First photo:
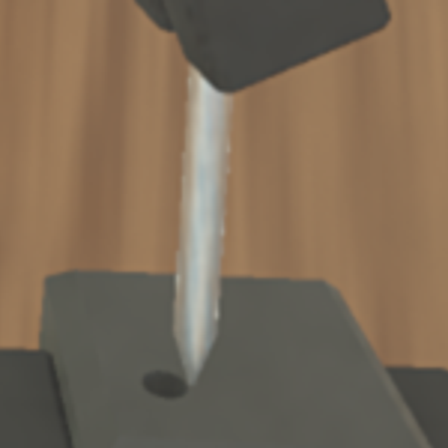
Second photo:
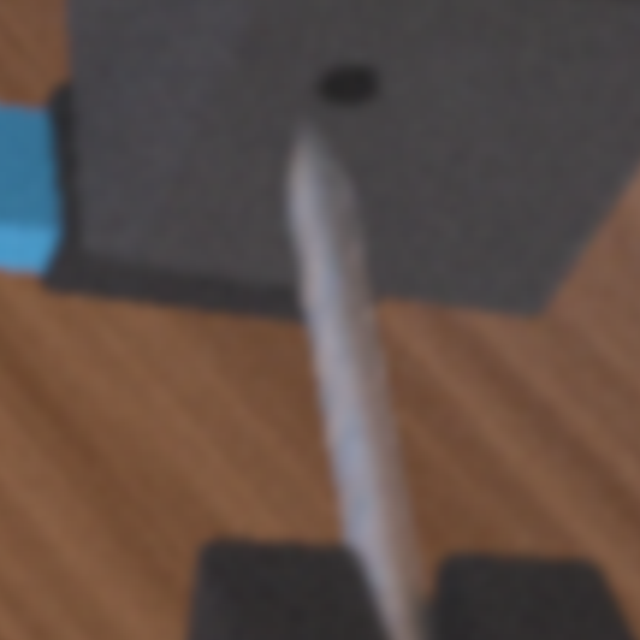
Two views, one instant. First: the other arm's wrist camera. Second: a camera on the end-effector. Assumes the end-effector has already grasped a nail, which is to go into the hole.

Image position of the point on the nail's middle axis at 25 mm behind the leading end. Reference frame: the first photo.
(210, 91)
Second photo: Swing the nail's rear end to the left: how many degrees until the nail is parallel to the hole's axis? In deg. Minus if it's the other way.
1.0
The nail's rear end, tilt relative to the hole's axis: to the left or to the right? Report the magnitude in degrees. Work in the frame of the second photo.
right, 1.0°
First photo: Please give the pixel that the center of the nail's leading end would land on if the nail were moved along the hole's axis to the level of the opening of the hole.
(189, 401)
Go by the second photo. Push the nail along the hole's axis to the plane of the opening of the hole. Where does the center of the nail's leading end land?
(303, 98)
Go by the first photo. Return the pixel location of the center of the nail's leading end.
(191, 383)
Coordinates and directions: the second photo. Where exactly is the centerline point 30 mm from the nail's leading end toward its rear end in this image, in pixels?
(392, 604)
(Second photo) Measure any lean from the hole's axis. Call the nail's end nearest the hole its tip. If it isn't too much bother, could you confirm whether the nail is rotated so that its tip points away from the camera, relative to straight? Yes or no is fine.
Yes
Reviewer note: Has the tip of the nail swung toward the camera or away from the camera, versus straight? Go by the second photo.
The tip has swung 2.9° away from the camera.
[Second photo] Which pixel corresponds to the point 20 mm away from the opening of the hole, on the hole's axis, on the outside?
(401, 398)
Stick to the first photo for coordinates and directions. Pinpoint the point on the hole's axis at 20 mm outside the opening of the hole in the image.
(192, 160)
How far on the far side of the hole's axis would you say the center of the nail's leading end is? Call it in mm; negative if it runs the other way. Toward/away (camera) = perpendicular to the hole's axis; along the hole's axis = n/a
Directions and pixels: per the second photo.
0.5
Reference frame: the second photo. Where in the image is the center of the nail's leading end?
(307, 122)
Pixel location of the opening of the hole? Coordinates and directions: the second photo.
(349, 86)
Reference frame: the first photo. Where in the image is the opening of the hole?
(164, 384)
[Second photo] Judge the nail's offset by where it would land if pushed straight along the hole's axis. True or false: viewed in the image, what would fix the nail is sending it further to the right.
True
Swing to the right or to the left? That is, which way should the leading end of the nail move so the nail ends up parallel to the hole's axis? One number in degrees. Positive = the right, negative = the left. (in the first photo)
-2.9
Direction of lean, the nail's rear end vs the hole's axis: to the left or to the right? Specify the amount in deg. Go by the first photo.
left, 2.9°
